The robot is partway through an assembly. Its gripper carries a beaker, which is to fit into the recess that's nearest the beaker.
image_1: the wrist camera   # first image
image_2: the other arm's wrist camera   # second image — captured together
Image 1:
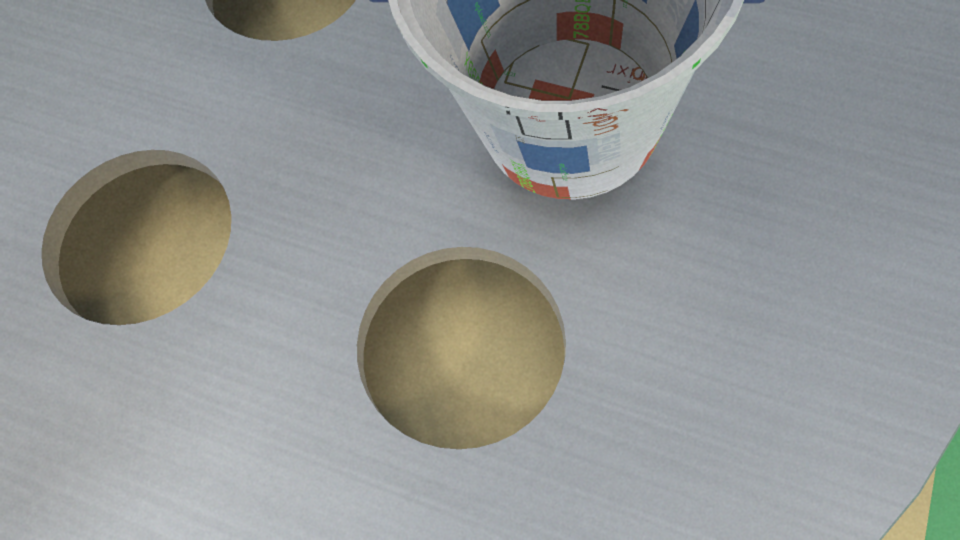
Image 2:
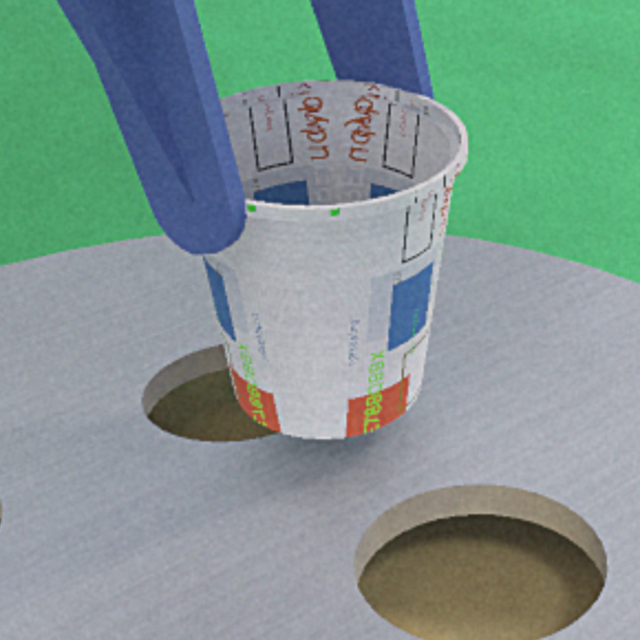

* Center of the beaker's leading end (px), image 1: (571, 115)
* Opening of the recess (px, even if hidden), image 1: (575, 46)
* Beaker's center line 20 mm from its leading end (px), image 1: (568, 56)
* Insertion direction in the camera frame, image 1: [0.06, 0.37, 0.93]
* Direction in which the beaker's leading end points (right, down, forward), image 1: [0.13, 0.27, 0.95]
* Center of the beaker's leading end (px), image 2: (327, 378)
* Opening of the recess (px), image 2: (240, 387)
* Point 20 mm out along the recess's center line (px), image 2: (228, 290)
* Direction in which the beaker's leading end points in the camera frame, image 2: [0.02, 0.88, 0.47]
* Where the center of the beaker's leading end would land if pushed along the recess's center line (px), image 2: (331, 422)
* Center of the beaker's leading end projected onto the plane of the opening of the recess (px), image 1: (568, 141)

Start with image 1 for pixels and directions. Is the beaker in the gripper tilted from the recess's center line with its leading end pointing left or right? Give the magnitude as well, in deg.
3 deg right

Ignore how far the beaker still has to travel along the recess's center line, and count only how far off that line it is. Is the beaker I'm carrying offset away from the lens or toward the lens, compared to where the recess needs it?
It's offset toward the lens.

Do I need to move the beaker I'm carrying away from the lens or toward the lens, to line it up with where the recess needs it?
I need to move it away from the lens.

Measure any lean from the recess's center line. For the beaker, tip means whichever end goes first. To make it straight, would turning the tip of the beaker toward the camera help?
Yes

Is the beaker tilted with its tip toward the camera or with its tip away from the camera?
It's tilted 6° with its tip away from the camera.

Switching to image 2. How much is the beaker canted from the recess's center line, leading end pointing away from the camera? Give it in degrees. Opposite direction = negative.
7

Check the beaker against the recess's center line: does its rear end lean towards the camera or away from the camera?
Towards

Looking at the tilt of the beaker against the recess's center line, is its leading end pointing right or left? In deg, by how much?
2 deg left

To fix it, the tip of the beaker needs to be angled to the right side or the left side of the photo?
It needs to be angled to the right side.
